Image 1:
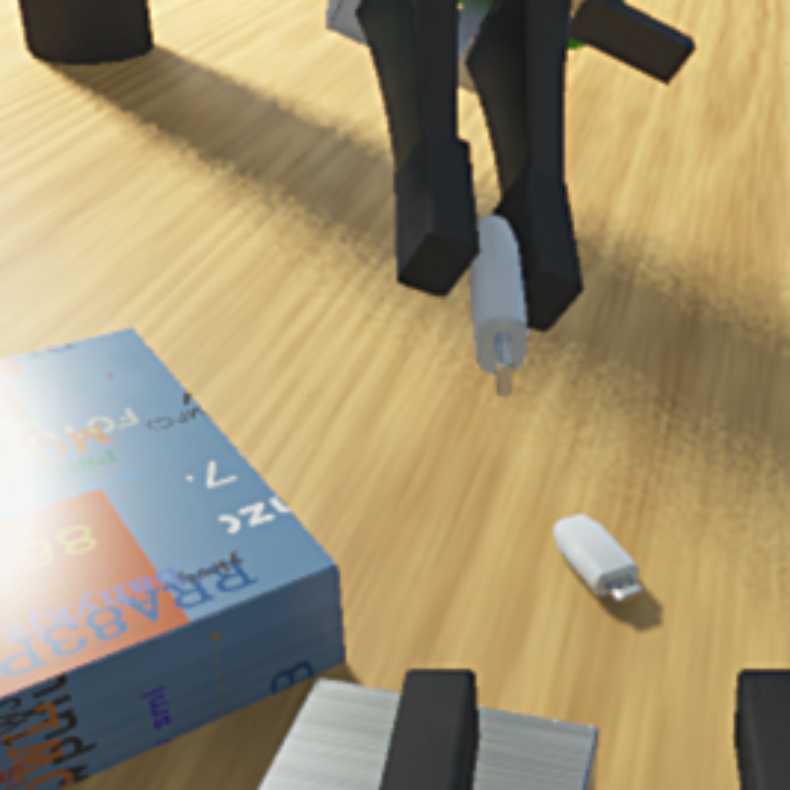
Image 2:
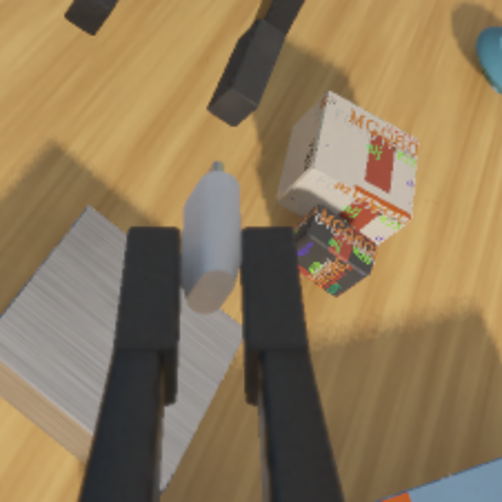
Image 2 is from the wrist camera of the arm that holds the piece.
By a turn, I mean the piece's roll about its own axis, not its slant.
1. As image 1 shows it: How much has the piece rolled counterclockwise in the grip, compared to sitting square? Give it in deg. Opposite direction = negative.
27.5
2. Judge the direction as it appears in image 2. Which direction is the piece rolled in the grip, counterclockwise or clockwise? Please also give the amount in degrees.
clockwise, 27.5°
